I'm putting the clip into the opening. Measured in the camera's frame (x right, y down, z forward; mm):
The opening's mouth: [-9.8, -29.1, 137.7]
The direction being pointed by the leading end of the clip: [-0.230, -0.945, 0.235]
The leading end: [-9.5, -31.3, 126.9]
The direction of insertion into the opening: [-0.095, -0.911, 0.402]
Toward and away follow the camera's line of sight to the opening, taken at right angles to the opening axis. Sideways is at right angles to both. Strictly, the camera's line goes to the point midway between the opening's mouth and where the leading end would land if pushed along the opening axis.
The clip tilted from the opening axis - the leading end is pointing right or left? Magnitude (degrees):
left, 8 degrees
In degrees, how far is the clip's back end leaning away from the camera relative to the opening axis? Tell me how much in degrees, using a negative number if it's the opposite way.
10
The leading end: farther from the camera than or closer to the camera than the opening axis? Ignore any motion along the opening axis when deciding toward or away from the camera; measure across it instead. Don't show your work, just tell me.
closer
